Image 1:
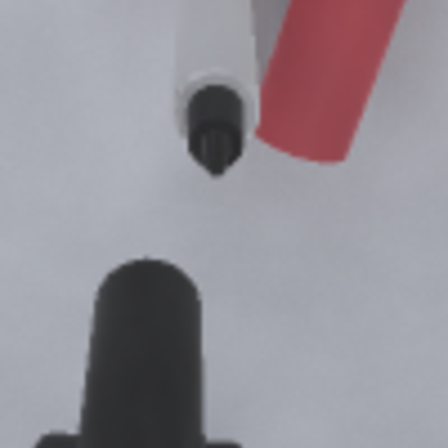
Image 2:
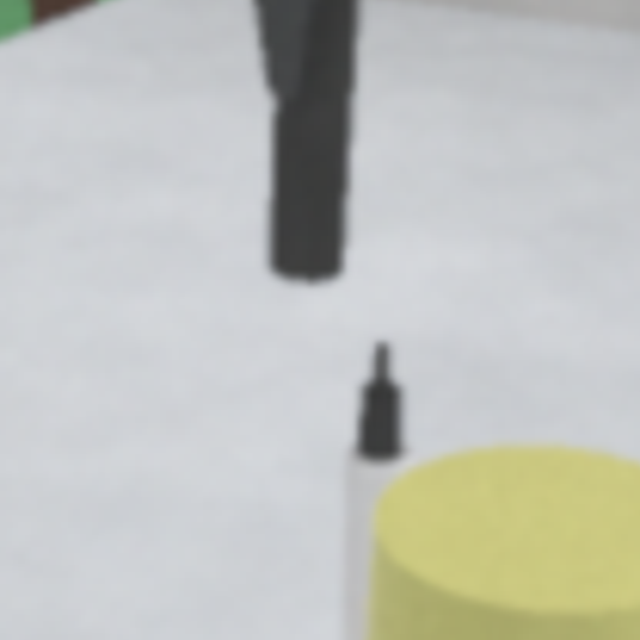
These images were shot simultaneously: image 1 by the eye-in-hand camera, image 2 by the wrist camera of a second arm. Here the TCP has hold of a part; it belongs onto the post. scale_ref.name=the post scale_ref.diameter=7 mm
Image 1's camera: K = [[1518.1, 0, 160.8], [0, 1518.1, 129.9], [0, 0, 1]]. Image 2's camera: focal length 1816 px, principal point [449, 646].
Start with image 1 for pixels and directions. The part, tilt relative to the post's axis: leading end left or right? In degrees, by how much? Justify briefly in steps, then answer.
Leading end at [147, 306]
20 mm back along its center line: [143, 396]
If it were straight, that would be at [140, 406]
The difference has a component of 3.2 px right
At about 10.53 px/mm, that's 3.2 / 10.53 = 0.3 mm
Its back end leans asin(0.3 / 20) = 1° that way, so its leading end points left
Final answer: Left, 1°
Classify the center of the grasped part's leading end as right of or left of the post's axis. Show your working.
Leading end at [147, 306], post at [216, 168]
Gap along the axis ≈ 7.3 mm
Pushed straight on, it lands at [150, 275]
Its miss has a component of 61.8 px left
Scale that way ≈ 9.08 px/mm
Offset = 61.8 / 9.08 = 6.8 mm
Final answer: Left
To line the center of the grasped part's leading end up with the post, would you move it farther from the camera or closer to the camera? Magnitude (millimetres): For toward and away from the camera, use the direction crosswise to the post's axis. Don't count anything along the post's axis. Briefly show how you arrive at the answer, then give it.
Image 1: leading end at [147, 306], post at [216, 168]
Image 2: leading end at [305, 269], post at [382, 344]
Let g be the gap along the axis, d the offset away from image 1's camera, and s the offset to the right in image 1
s ≈ -6.8 mm
In image 1 it looks 14.7 mm out along the axis: 0.39 g + 0.92 d + 0.05 s = 14.7
In image 2 it looks 10.4 mm out along the axis: 0.92 g + 0.08 d - 0.37 s = 10.4
Solving: g = 7.4 mm, d = 13.2 mm
Final answer: Closer, 13.2 mm
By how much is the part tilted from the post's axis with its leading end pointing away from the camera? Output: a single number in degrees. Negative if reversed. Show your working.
Leading end at [147, 306]
20 mm back along its center line: [143, 396]
If it were straight, that would be at [140, 406]
The difference has a component of 9.2 px closer to the camera
At about 9.11 px/mm, that's 9.2 / 9.11 = 1.0 mm
Its back end leans asin(1.0 / 20) = 3° that way, so its leading end points farther from the camera
Final answer: +3
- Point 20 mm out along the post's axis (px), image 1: [217, 249]
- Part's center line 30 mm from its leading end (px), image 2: [315, 62]
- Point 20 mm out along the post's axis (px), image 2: [385, 208]
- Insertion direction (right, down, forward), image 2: [-0.04, 0.85, 0.53]
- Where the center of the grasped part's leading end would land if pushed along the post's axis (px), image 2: [305, 317]
